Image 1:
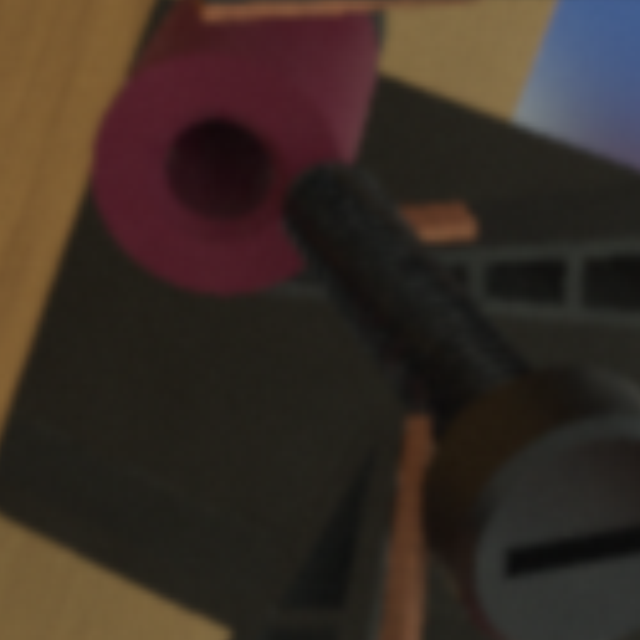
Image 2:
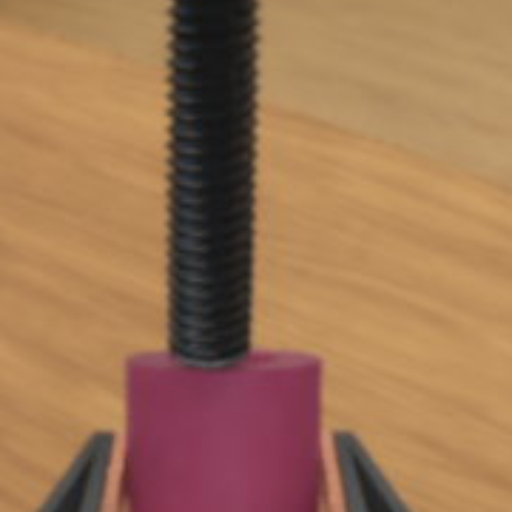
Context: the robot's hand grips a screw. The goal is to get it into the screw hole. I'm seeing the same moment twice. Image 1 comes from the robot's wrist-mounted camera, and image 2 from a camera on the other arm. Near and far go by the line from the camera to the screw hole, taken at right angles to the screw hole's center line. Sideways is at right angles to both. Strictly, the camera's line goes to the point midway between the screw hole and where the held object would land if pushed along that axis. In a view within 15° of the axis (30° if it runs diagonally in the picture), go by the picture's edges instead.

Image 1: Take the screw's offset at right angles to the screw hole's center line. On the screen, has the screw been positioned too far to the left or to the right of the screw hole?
It has been positioned too far to the right.

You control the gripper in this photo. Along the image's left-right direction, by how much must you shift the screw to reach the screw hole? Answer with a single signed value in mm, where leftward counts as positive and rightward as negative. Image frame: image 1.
+11.1 mm

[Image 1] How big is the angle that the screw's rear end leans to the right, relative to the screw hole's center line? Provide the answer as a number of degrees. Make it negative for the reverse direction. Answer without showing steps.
21

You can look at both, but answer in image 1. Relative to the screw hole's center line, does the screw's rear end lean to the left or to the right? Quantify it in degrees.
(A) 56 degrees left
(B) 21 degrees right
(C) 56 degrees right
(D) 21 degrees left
B
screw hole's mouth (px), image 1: (216, 176)
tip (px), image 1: (327, 206)
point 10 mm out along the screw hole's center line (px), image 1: (198, 218)
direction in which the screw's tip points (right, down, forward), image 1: [-0.41, -0.34, 0.85]
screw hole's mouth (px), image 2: (223, 358)
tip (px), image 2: (209, 349)
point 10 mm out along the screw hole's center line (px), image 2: (223, 279)
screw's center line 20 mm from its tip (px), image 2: (211, 186)
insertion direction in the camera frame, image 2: [0.00, 1.00, 0.05]
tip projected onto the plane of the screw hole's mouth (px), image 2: (209, 369)
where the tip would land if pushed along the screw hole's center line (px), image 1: (330, 196)

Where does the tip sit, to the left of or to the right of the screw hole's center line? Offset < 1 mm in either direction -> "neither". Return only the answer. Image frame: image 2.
left

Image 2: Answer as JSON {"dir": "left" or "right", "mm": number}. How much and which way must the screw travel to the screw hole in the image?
{"dir": "right", "mm": 1.7}
